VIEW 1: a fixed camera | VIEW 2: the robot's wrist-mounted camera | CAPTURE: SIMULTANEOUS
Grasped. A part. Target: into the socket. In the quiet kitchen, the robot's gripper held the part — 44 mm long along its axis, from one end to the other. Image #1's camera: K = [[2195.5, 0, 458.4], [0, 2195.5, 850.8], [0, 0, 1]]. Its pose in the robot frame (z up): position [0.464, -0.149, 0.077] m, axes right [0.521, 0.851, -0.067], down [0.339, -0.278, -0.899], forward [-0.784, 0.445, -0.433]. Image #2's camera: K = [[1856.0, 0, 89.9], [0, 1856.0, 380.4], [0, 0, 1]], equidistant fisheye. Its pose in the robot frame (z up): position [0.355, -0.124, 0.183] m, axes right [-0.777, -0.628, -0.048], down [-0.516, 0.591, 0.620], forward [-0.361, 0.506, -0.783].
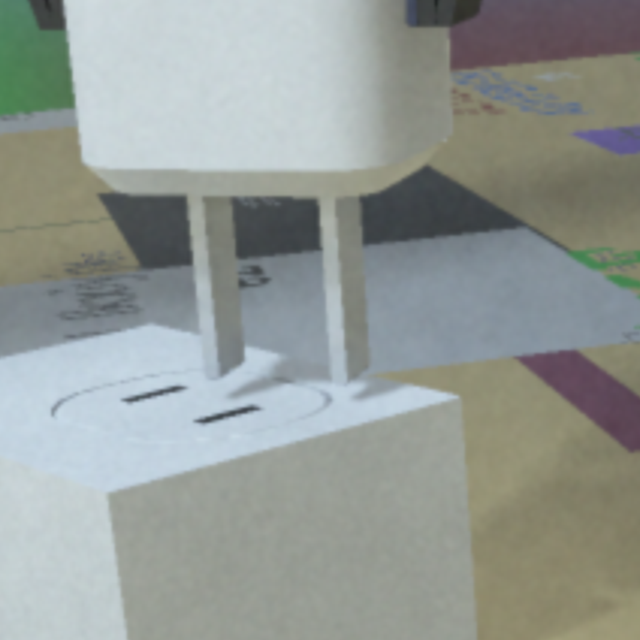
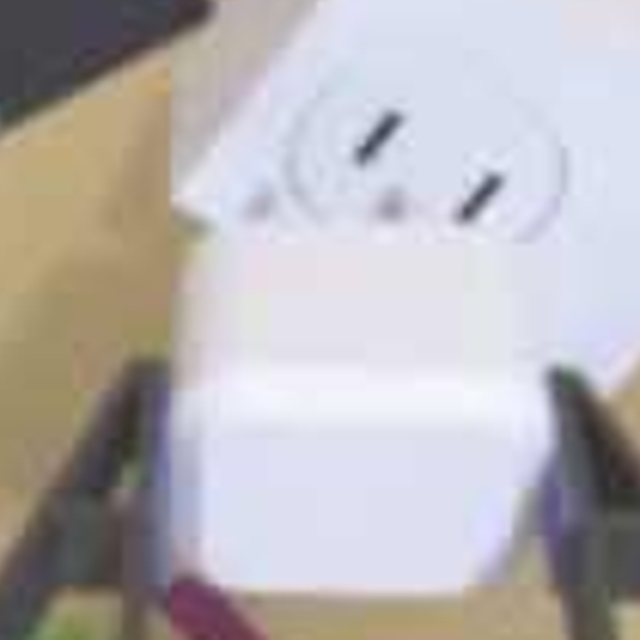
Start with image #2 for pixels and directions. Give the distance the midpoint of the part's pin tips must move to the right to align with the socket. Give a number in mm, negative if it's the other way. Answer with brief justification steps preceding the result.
Leading end at [341, 210], socket at [429, 169]
Gap along the axis ≈ 1.9 mm
Pushed straight in, it lands at [340, 199]
Its miss has a component of 92.3 px to the left
Scale that way ≈ 10.06 px/mm
Offset = 92.3 / 10.06 = 9.2 mm
Final answer: +9.2
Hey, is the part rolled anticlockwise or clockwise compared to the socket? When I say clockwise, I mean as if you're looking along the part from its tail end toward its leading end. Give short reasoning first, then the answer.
Across its leading end, its midline runs from [269, 208] to [413, 211]
Matched to the socket, that would run from [282, 175] to [399, 244]
So it's rolled about 33° anticlockwise
Final answer: Anticlockwise
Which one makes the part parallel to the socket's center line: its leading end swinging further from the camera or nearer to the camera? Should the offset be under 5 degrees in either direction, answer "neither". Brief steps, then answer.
If it were straight, the part would be seen about 33° from end-on
It's seen about 32° from end-on
Its tail end leans 33 - 32 = 1° nearer to the camera, so its leading end points further from the camera
Final answer: neither
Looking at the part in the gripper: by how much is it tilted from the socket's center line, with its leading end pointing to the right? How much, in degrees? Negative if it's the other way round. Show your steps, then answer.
Leading end at [341, 210]
30 mm back along its center line: [352, 397]
If it were straight, that would be at [362, 401]
The difference has a component of 9.1 px to the left
At about 11.65 px/mm, that's 9.1 / 11.65 = 0.8 mm
Its tail end leans asin(0.8 / 30) = 2° that way, so its leading end points to the right
Final answer: +2
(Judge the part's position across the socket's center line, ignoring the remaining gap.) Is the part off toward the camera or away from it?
away
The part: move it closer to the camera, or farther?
Closer
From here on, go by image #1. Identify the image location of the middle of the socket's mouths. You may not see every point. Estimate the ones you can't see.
[190, 404]
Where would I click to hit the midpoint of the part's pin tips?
[288, 375]
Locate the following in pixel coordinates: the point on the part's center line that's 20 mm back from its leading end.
[270, 154]
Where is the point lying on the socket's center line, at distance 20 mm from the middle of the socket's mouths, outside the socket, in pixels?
[163, 184]
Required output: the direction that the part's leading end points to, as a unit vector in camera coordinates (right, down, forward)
[0.04, 0.89, 0.45]
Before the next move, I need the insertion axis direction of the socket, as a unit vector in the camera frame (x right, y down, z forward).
[0.07, 0.90, 0.43]
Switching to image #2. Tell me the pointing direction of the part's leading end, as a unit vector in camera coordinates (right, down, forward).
[0.08, -0.61, 0.79]
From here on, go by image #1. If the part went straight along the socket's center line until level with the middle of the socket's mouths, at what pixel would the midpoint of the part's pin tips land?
[290, 395]
